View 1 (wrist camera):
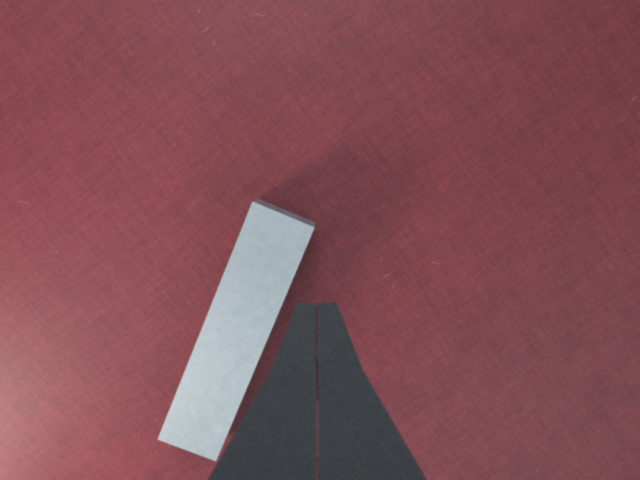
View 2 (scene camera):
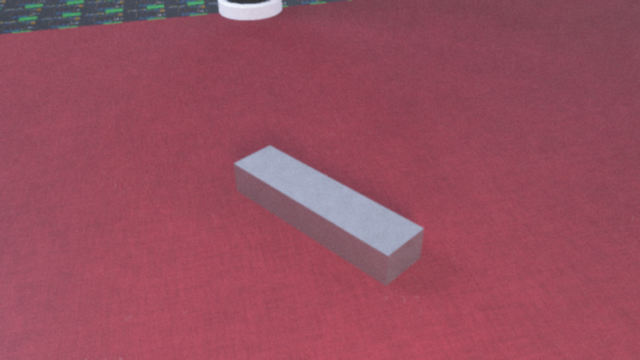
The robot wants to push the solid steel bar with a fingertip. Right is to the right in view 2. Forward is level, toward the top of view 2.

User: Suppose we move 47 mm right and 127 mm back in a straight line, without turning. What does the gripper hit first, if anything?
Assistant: Nothing
